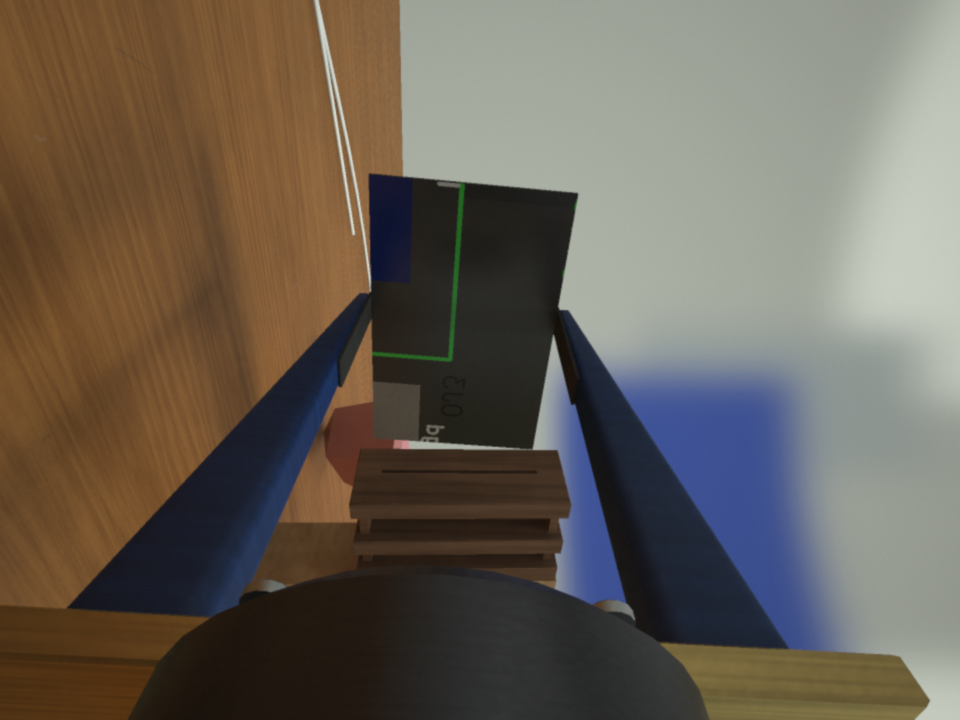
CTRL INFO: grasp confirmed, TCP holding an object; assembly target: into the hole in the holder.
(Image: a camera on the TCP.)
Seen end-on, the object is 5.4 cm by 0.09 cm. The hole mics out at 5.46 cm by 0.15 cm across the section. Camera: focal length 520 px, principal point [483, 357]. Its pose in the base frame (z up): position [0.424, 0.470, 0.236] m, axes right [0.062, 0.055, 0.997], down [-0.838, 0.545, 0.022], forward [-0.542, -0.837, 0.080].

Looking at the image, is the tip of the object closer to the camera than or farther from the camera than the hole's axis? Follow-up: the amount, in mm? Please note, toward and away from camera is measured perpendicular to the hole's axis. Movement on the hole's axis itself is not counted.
0.5 mm farther
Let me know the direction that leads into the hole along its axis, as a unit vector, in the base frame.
[-1.00, 0.00, 0.00]
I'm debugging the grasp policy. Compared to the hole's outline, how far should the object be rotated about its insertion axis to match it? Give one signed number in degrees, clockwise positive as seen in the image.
-3°
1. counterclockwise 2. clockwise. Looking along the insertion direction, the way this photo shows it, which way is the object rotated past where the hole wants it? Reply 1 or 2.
2
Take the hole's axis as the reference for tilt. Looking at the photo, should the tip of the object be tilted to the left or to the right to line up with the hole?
To the right.
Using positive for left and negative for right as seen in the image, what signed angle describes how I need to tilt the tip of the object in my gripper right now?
-2°
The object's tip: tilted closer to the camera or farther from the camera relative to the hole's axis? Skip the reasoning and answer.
closer
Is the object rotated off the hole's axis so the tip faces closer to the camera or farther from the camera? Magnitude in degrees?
3 degrees closer
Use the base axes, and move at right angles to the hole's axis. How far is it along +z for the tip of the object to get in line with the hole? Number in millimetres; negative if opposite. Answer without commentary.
2.7
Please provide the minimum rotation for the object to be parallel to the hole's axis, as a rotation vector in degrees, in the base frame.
[0, 2, 2]
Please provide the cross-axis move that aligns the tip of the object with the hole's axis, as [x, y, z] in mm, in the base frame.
[0.0, 0.6, 2.7]
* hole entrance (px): [460, 471]
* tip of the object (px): [453, 443]
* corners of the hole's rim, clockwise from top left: [384, 469], [534, 470], [534, 473], [384, 472]
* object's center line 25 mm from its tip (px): [458, 381]
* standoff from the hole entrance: 12.7 mm
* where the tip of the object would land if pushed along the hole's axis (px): [452, 470]
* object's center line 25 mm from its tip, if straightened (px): [456, 383]
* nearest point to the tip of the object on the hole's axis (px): [461, 444]
